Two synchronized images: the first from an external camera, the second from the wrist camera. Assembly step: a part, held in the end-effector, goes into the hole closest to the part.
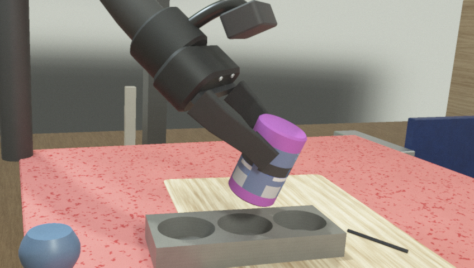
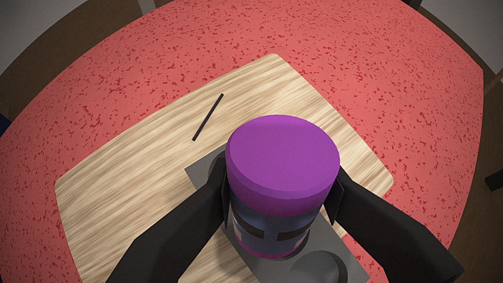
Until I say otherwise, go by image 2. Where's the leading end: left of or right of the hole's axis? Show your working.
Leading end at (269, 226), hole at (278, 229)
Gap along the axis ≈ 28.4 mm
Pushed straight in, it lands at (266, 228)
Its miss has a component of 11.3 px left
Scale that way ≈ 1.22 px/mm
Offset = 11.3 / 1.22 = 9.3 mm
=> left
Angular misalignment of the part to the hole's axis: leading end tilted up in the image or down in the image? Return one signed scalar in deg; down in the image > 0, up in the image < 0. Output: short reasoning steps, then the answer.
Leading end at (269, 226)
50 mm back along its center line: (278, 183)
If it were straight, that would be at (279, 219)
The difference has a component of 37.1 px up in the image
At about 2.02 px/mm, that's 37.1 / 2.02 = 18.4 mm
Its rear end leans asin(18.4 / 50) = 22° that way, so its leading end points down in the image
=> 22
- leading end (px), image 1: (250, 193)
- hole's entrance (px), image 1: (245, 223)
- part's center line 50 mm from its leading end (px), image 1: (272, 149)
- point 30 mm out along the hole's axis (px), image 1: (246, 194)
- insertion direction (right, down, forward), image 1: [-0.06, 0.97, 0.22]
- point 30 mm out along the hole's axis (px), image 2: (283, 226)
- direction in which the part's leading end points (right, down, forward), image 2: [-0.01, 0.73, 0.68]
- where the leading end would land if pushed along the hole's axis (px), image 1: (248, 220)
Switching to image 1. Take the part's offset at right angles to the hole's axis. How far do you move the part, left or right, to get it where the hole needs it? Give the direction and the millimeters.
3.4 mm left
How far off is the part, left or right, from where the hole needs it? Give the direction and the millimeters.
3.4 mm right
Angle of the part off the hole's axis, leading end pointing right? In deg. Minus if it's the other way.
-21
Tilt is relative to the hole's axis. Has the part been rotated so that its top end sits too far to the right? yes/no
yes
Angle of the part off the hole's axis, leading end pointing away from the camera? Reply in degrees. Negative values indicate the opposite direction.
6
